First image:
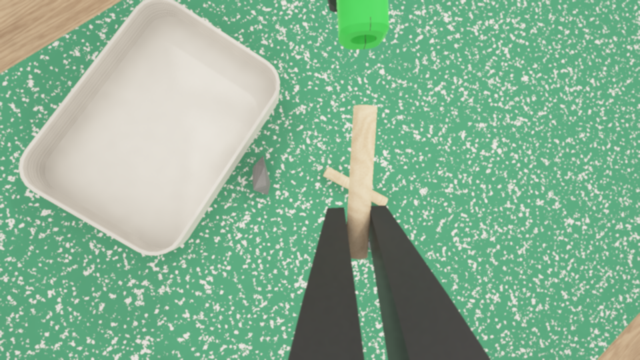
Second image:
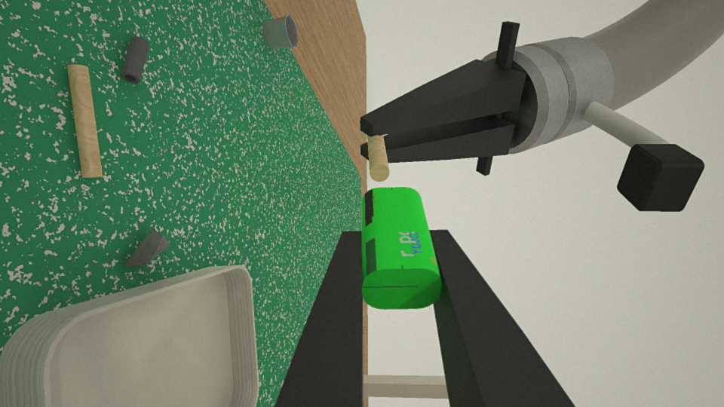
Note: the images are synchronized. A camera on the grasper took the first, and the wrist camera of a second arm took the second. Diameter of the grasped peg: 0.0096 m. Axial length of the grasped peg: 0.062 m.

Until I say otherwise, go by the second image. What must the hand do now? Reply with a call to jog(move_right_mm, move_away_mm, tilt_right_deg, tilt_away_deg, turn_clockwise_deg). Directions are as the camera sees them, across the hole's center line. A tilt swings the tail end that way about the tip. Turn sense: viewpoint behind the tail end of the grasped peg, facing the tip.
jog(4.9, 0.7, 1, -6, 0)
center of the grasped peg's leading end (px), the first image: (365, 106)
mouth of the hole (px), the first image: (363, 39)
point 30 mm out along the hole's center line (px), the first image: (366, 117)
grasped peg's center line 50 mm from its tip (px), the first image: (357, 227)
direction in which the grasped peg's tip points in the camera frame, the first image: [0.05, -1.00, -0.06]
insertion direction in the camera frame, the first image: [-0.05, -1.00, -0.06]
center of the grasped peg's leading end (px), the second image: (379, 172)
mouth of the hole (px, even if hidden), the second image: (393, 202)
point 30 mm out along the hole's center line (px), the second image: (389, 168)
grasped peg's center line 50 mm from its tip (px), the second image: (375, 138)
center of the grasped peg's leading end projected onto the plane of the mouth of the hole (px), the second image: (382, 202)
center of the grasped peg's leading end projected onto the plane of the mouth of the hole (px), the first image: (362, 44)

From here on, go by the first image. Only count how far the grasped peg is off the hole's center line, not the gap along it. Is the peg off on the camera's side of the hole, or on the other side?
the other side

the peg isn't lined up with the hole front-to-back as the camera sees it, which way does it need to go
forward, toward the camera
